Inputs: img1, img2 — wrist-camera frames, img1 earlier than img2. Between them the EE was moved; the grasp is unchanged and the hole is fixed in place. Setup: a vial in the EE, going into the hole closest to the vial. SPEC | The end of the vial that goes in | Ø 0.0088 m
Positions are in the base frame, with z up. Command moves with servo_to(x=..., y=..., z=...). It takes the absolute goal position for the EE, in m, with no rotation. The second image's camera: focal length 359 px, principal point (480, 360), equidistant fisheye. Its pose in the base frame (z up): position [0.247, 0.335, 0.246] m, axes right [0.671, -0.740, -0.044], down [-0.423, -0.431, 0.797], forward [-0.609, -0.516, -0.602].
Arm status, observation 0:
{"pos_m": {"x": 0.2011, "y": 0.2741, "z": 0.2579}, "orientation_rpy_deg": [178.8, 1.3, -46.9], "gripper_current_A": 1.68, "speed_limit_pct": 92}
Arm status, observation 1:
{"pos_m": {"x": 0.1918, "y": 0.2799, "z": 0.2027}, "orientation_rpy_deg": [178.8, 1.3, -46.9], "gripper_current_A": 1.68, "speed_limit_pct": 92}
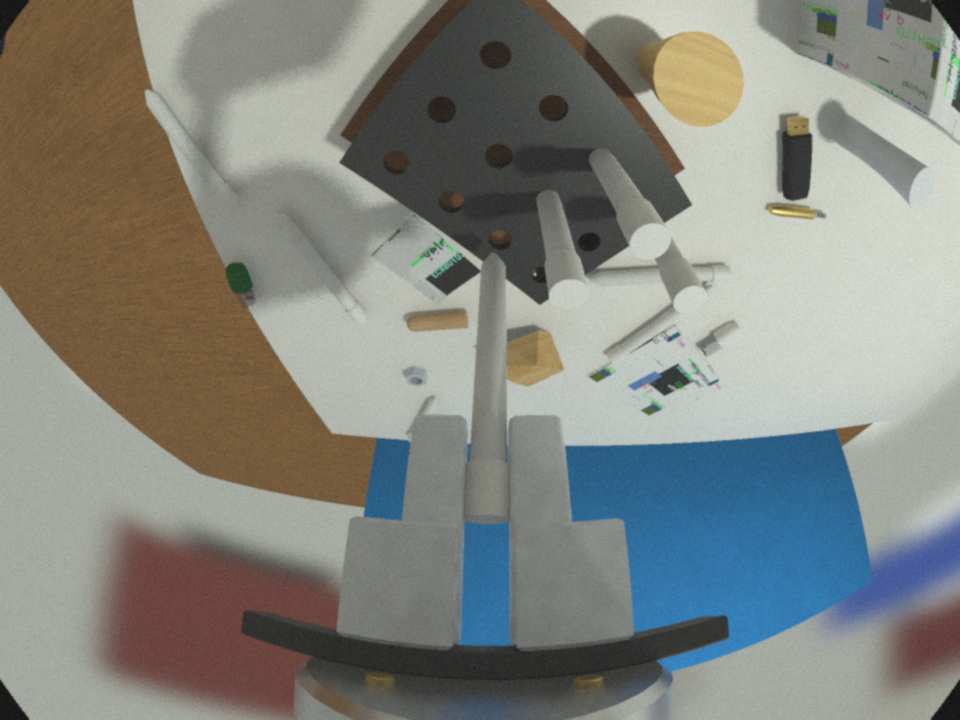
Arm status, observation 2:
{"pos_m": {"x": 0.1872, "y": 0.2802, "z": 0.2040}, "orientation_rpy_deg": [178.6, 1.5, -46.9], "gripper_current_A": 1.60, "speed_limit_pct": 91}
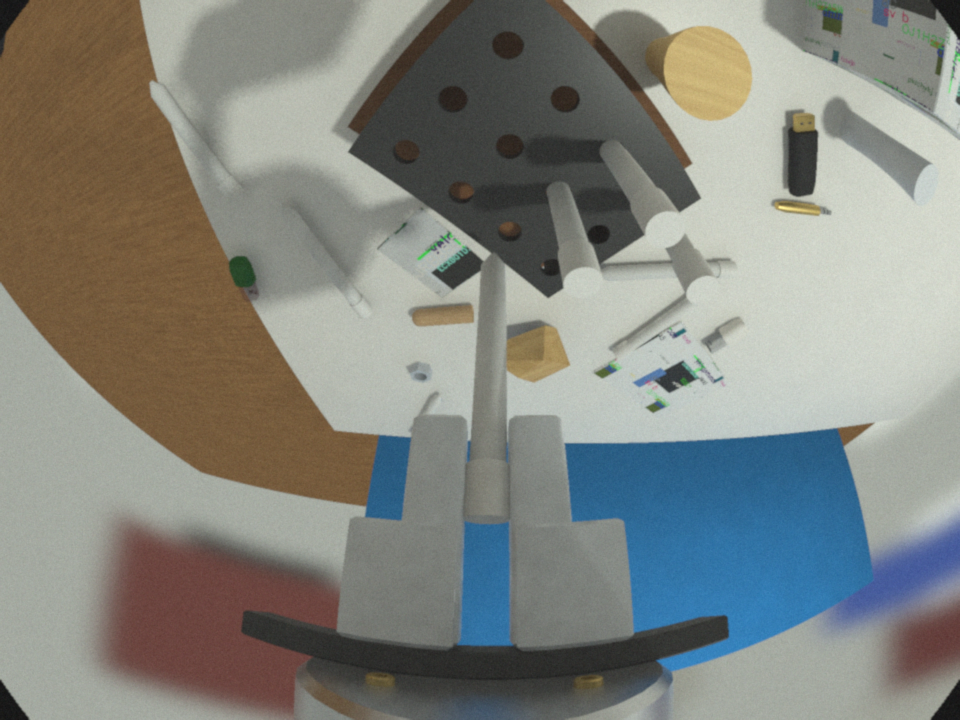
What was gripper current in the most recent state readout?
1.60 A

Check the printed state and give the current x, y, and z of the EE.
{"x": 0.1872, "y": 0.2802, "z": 0.2040}

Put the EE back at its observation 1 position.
servo_to(x=0.1918, y=0.2799, z=0.2027)
